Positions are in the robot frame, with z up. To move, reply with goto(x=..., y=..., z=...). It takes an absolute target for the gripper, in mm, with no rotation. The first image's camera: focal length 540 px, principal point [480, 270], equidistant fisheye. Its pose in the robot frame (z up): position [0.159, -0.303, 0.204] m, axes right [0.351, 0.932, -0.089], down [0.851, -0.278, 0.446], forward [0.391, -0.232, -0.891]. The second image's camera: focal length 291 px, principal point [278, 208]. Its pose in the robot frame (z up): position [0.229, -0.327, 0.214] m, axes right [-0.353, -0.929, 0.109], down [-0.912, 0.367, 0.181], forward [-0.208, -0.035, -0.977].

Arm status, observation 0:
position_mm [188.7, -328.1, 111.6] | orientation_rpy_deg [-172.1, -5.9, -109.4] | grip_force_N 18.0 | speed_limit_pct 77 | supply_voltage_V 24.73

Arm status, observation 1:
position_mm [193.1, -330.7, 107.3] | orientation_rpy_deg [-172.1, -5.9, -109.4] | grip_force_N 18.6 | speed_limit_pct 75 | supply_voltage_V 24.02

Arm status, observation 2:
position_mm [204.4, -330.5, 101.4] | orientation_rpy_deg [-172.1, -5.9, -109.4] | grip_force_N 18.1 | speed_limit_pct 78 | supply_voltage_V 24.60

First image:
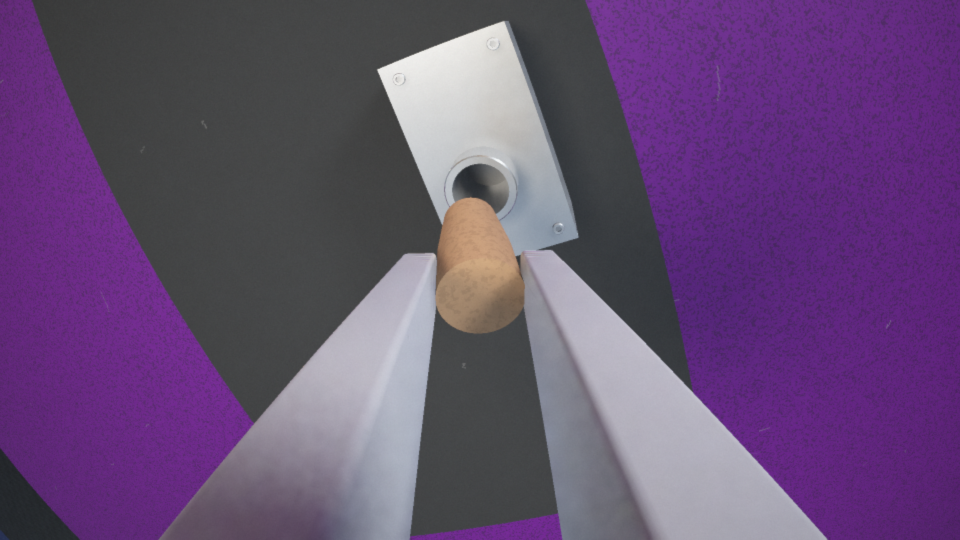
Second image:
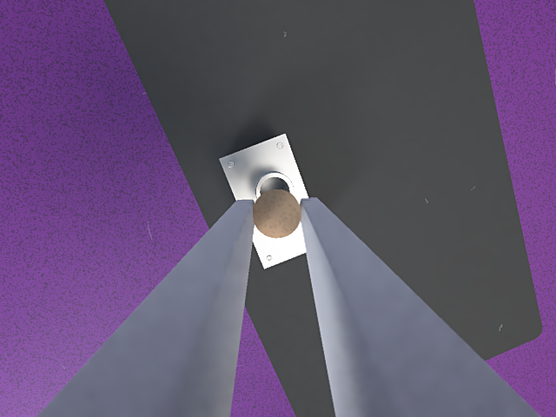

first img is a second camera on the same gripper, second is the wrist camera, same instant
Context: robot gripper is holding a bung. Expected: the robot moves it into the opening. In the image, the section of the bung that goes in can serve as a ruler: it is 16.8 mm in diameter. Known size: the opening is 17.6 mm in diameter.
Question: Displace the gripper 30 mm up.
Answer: goto(x=204.4, y=-330.5, z=131.4)
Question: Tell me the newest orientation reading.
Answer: [-172.1, -5.9, -109.4]
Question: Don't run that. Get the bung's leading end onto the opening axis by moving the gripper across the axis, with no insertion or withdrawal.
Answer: goto(x=206.7, y=-331.6, z=101.4)
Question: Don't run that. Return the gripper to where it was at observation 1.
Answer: goto(x=193.1, y=-330.7, z=107.3)
